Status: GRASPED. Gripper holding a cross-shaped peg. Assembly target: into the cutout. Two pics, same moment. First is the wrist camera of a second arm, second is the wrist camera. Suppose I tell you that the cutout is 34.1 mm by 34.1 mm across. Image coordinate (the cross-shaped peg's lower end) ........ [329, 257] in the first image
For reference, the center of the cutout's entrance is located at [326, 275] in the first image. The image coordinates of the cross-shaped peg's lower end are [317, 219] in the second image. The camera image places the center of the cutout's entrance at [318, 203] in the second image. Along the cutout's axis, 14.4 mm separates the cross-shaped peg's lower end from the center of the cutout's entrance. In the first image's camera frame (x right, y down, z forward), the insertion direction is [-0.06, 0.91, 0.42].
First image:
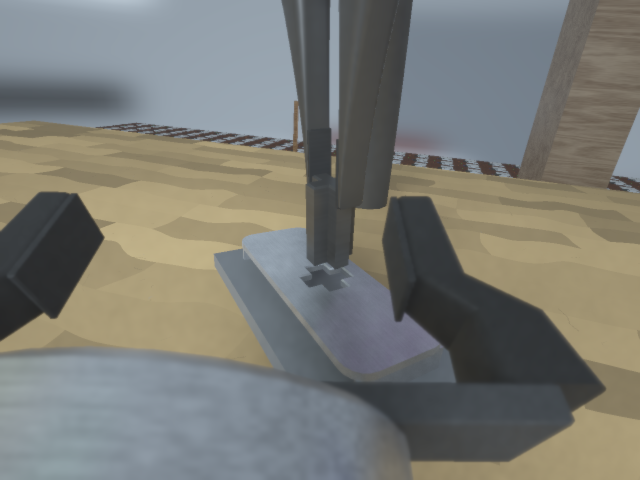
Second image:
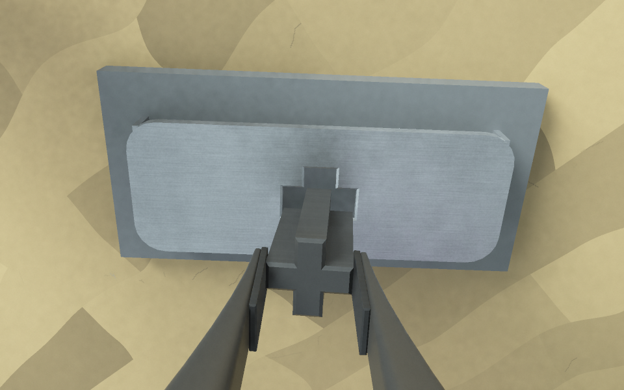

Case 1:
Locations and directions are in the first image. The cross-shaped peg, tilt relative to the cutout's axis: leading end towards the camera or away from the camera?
away

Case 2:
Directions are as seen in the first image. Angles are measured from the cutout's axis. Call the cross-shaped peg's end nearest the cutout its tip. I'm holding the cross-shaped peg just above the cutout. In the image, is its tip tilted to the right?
Yes

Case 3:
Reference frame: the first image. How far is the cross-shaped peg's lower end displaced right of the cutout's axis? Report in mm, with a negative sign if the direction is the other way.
1.4
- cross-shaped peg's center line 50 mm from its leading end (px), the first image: [331, 188]
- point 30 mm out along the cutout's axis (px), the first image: [329, 236]
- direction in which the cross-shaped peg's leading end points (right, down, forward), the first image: [-0.01, 0.86, 0.50]
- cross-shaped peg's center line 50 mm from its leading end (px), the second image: [309, 273]
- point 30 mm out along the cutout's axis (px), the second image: [319, 234]
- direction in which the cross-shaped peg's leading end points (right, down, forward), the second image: [0.07, -0.33, 0.94]
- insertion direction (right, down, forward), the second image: [0.01, -0.41, 0.91]
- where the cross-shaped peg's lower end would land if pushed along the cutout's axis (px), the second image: [317, 205]
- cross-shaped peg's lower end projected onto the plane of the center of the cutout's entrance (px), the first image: [328, 275]
